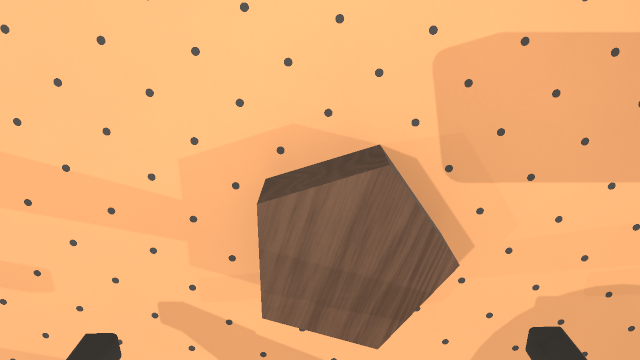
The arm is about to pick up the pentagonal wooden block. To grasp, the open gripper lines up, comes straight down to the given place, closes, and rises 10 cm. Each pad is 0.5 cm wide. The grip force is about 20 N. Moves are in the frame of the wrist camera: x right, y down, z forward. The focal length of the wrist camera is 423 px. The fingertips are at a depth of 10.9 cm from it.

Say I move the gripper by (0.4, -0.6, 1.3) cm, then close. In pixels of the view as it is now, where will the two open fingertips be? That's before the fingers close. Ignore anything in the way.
(154, 304) and (515, 299)

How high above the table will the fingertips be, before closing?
0.5 cm

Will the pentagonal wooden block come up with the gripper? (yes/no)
no
